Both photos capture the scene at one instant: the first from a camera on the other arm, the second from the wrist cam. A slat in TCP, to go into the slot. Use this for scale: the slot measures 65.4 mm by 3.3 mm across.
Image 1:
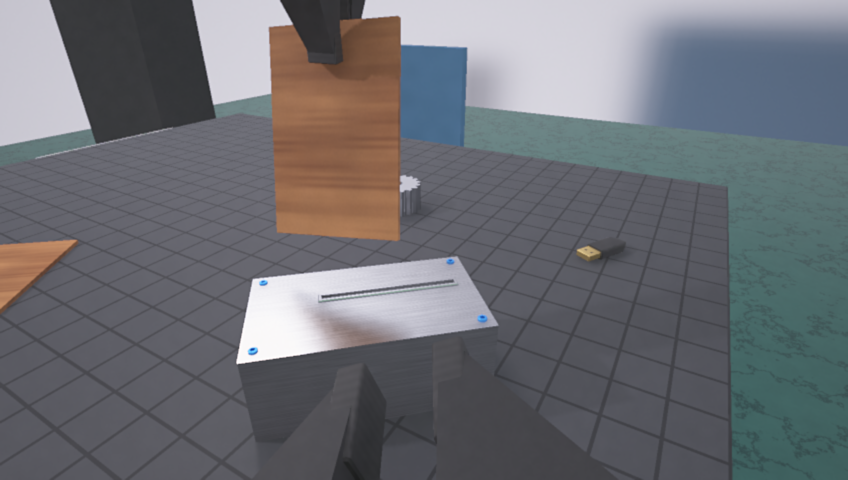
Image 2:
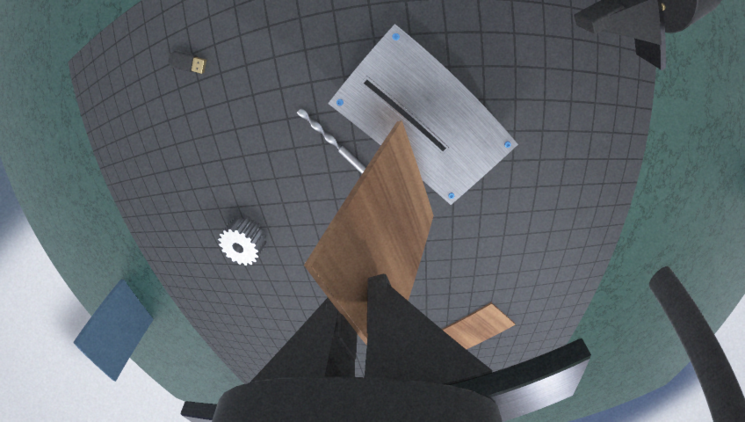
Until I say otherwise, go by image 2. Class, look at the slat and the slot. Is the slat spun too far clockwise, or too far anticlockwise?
clockwise
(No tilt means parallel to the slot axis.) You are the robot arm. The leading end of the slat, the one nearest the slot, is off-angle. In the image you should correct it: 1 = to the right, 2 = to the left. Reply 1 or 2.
2
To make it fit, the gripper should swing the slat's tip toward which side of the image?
Left
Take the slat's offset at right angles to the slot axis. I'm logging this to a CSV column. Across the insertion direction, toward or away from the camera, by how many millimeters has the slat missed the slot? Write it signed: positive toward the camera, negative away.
-28
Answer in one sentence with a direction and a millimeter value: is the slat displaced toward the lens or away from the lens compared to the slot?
It is displaced 28 mm away from the lens.
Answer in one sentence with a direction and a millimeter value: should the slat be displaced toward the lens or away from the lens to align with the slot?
It should be displaced 28 mm toward the lens.
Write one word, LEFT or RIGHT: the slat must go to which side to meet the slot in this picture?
LEFT
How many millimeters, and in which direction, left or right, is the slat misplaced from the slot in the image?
3 mm, right
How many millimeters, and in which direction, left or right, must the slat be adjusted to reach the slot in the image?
3 mm, left
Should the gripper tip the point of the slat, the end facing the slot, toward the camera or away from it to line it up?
Away from it
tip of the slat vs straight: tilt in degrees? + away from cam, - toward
-8.0°
